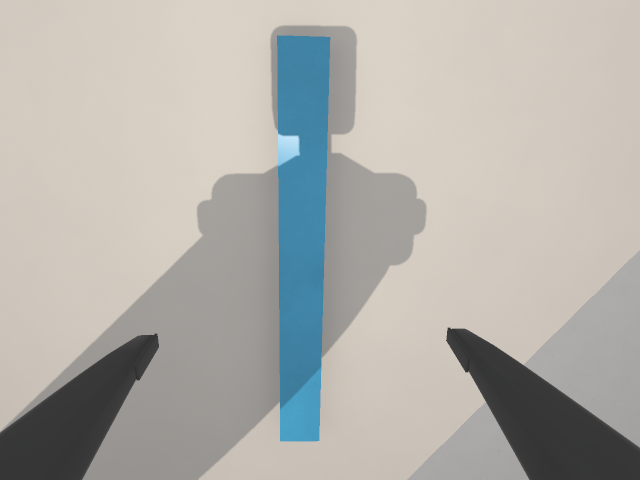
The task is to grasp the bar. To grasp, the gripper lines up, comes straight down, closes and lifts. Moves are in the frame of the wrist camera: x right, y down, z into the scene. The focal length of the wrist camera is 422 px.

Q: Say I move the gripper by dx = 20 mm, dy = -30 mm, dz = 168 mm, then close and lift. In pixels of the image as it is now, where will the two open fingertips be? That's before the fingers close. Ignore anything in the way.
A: (286, 232) and (400, 231)

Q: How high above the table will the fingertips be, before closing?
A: 4 mm

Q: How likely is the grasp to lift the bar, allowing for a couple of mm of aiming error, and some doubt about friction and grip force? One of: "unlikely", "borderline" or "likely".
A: unlikely
